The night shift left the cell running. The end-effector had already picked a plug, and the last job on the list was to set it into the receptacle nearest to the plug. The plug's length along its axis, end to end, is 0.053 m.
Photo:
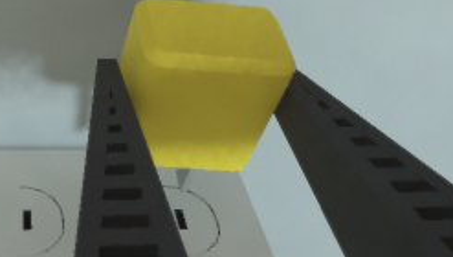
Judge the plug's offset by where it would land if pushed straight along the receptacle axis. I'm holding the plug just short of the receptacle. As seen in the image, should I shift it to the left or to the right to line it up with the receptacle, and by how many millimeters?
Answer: To the right, 1 mm

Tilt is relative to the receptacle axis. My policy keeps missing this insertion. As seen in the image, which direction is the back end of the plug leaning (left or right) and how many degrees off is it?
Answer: Right, 9 degrees

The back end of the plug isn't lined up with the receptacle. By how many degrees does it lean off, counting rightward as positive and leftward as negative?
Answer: +9°

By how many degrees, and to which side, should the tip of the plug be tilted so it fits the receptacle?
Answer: 9° to the right

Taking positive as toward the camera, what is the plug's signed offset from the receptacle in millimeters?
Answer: -5 mm

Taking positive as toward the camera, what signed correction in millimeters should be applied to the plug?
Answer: +5 mm

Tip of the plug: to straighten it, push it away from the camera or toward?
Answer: Toward

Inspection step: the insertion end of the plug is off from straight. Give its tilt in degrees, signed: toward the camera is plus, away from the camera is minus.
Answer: -10°
